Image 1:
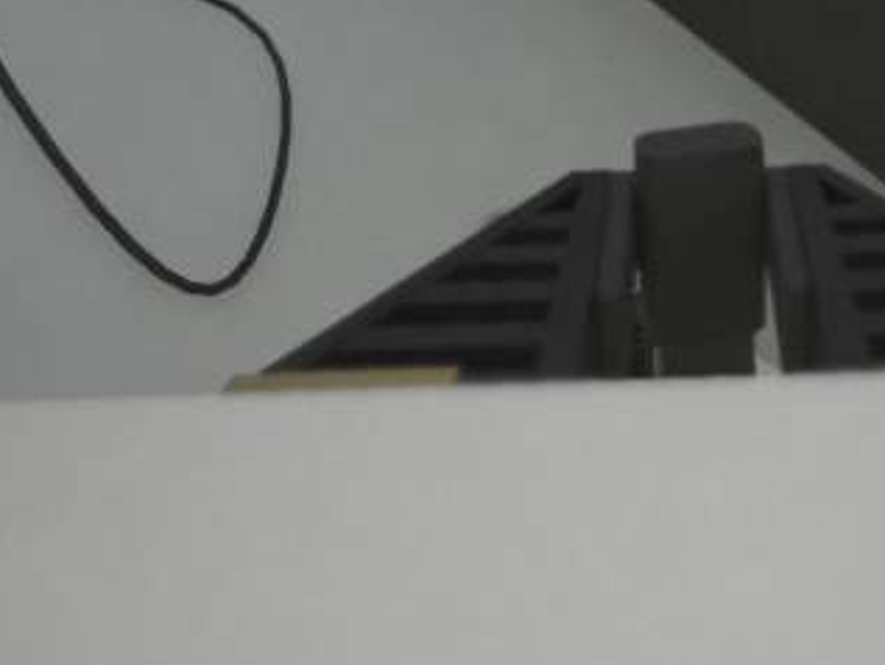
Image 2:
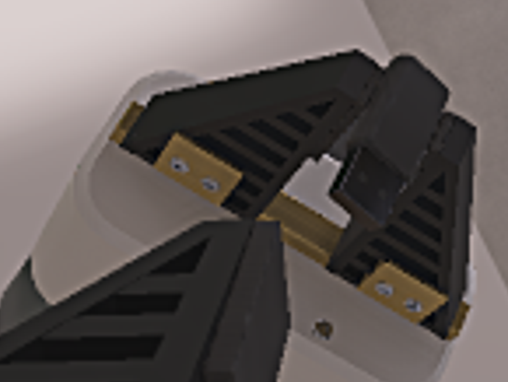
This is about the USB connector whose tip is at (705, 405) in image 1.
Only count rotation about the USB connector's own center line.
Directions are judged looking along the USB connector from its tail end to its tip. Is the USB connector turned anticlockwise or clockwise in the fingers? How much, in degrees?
Anticlockwise, 15°
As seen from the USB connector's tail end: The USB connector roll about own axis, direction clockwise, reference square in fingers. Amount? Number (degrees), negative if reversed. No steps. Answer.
-15
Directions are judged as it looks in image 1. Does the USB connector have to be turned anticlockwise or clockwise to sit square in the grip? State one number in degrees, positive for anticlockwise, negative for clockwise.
-15
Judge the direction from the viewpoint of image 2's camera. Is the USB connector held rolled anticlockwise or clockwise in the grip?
Clockwise
